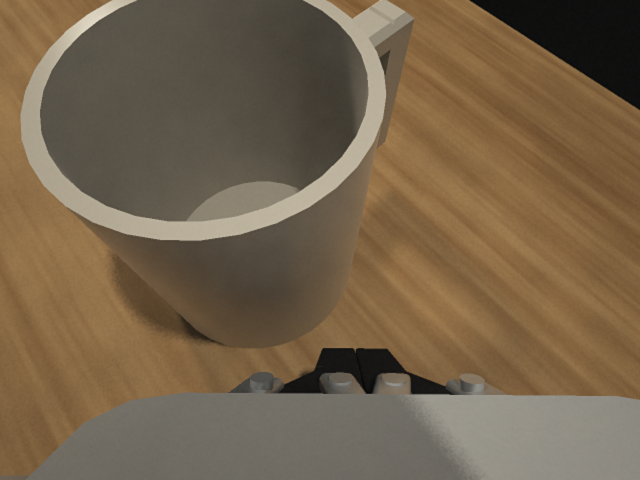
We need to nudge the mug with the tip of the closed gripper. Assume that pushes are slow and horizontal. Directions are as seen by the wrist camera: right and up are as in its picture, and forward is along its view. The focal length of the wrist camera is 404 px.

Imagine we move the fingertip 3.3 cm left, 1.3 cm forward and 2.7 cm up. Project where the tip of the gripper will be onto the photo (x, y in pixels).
(234, 275)

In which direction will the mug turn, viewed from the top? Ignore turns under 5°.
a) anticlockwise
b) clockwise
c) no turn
b
